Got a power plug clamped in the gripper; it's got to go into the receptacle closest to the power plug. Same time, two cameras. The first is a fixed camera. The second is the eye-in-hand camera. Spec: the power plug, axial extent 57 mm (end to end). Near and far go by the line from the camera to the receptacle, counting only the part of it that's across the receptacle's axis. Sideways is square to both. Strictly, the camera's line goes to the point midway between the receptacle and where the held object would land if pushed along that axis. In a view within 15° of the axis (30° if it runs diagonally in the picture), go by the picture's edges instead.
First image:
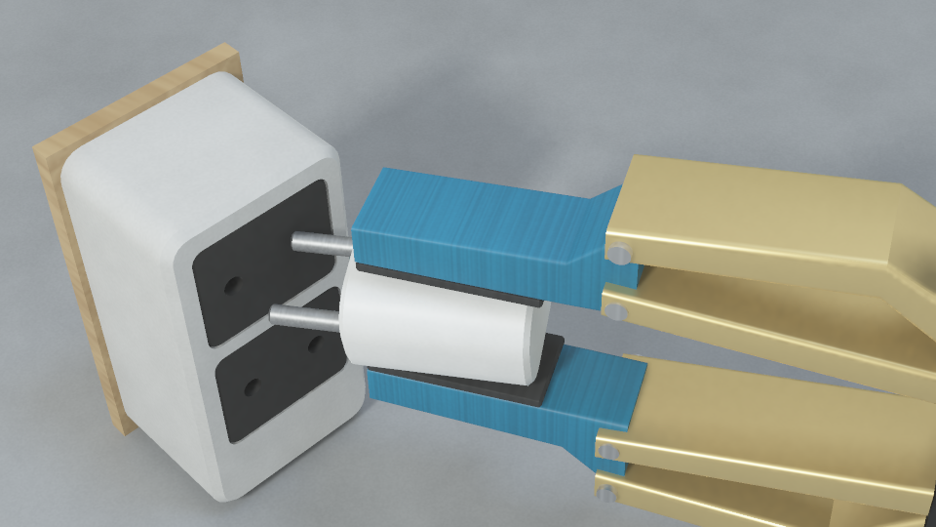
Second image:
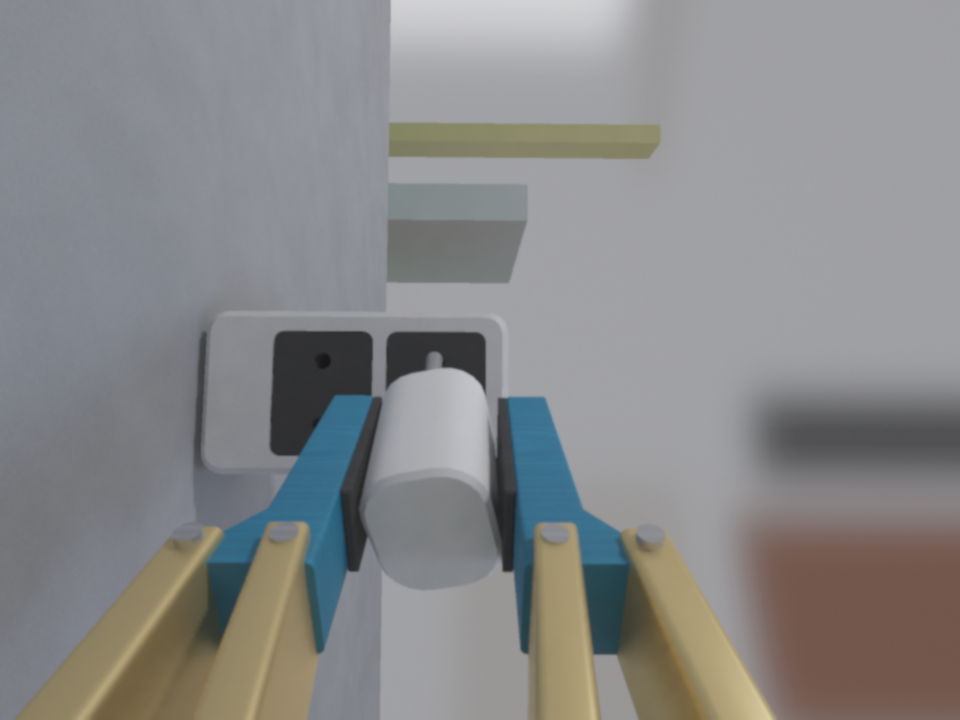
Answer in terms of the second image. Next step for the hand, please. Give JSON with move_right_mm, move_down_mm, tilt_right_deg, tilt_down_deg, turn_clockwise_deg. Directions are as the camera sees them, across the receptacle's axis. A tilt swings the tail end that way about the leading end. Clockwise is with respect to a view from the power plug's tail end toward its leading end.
{"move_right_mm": -2.4, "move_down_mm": 1.5, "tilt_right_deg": -1, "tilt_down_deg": -35, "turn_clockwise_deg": 12}
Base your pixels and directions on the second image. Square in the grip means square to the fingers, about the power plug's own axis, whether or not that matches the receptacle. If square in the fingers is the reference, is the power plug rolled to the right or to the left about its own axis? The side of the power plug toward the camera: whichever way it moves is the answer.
Left
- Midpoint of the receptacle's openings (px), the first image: (268, 264)
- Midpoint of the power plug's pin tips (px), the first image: (282, 276)
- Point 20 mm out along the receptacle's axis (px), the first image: (326, 311)
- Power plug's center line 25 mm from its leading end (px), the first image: (394, 289)
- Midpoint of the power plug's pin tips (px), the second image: (442, 387)
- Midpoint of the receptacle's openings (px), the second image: (435, 393)
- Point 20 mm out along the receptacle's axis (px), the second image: (430, 389)
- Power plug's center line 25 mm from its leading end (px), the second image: (438, 440)
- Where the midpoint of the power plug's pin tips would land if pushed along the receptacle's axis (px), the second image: (443, 388)
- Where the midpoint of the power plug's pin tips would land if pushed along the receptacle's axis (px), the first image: (261, 260)
